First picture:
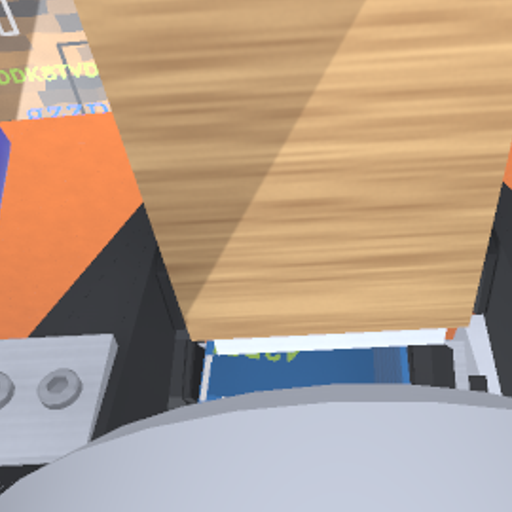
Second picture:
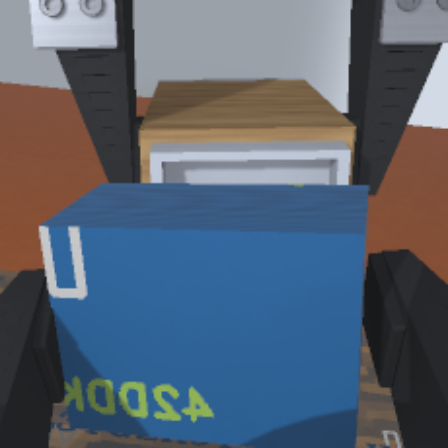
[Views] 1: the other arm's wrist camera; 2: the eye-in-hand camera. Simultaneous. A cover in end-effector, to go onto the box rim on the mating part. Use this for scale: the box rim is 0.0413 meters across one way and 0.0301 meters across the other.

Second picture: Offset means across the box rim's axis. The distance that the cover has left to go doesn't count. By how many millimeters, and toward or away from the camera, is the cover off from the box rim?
1.6 mm away from the camera.
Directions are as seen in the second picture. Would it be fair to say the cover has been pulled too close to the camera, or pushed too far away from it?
pushed
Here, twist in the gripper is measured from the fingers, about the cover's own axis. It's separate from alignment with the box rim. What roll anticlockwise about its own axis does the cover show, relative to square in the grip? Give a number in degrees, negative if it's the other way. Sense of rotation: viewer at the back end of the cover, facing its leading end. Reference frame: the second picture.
0
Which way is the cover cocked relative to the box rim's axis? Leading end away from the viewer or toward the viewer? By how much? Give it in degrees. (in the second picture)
3 degrees away
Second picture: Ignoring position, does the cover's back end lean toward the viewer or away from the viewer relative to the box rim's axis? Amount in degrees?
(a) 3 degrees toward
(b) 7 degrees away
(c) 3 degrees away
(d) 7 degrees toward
a
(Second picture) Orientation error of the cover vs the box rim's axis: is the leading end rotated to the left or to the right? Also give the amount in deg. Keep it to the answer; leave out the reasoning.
14 degrees right
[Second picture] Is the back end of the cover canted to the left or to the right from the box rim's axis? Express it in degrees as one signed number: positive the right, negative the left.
-14
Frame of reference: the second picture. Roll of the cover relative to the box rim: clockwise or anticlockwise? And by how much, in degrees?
3 degrees anticlockwise
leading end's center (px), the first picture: (309, 342)
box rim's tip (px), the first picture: (326, 283)
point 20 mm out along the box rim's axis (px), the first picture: (329, 338)
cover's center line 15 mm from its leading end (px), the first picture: (298, 375)
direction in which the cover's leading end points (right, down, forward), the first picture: [0.18, -0.67, -0.72]
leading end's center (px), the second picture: (232, 278)
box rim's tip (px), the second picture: (248, 221)
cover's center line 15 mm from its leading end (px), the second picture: (214, 313)
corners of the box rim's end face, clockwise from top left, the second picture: (149, 152), (351, 149), (340, 284), (155, 286)
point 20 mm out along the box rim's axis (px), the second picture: (256, 255)
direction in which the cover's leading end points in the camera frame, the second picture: [0.25, -0.39, 0.89]
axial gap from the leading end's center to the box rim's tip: 25.3 mm
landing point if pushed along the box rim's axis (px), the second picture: (227, 231)
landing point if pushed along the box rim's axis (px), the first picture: (303, 275)
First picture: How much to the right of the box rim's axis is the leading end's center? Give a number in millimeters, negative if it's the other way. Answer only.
-4.5
